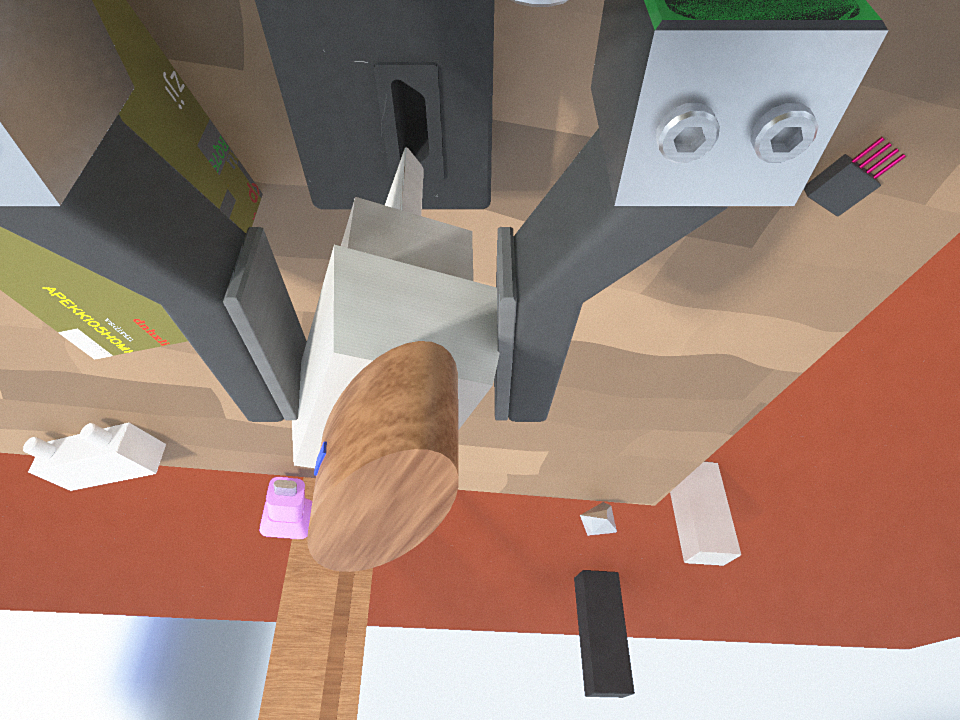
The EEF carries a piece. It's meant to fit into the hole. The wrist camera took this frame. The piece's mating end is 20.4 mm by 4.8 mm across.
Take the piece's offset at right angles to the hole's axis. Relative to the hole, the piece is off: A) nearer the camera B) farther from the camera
A
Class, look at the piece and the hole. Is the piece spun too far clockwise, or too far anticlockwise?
clockwise
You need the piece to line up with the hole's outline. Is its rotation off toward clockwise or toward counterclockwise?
It's off toward clockwise.
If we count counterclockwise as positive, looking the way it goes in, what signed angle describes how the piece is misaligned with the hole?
-22°
